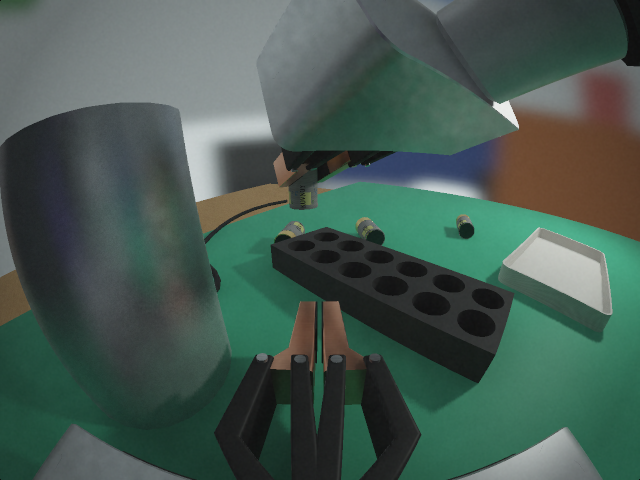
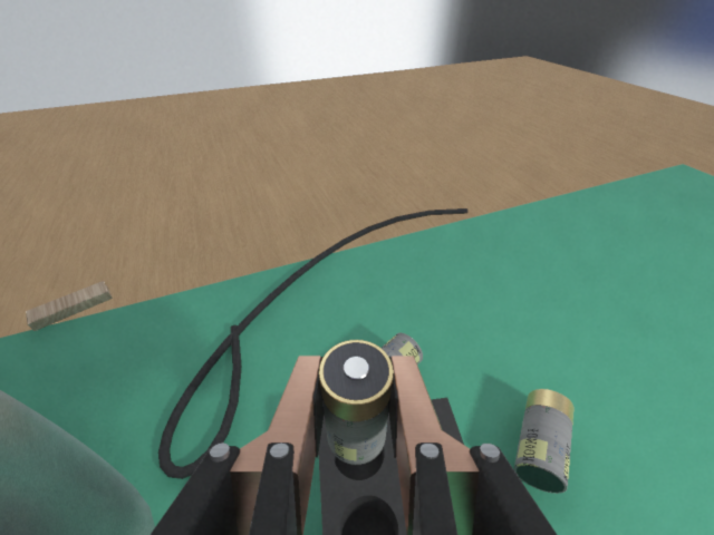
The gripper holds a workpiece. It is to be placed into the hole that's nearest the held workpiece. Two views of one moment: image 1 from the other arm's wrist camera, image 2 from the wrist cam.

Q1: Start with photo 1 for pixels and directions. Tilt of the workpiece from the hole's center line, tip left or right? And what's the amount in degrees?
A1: 0°
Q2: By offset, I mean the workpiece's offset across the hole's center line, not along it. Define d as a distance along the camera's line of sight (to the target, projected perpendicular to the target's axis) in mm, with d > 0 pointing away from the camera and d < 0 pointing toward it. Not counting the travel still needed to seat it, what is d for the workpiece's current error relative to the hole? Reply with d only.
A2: -8
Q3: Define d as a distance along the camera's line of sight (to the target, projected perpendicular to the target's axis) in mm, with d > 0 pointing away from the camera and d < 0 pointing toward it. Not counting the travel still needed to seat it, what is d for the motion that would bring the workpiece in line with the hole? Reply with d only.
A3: 8
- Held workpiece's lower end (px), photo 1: (303, 206)
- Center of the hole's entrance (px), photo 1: (301, 245)
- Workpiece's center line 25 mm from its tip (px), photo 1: (302, 179)
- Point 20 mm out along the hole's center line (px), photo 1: (300, 226)
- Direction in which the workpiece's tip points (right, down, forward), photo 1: [0.01, 0.93, 0.36]
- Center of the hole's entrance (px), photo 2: (358, 451)
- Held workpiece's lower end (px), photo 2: (356, 433)
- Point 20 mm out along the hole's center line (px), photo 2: (358, 435)
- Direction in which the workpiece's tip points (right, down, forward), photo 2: [0.00, 0.76, 0.65]
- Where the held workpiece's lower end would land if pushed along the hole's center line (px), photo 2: (357, 468)
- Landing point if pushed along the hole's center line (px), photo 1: (304, 248)
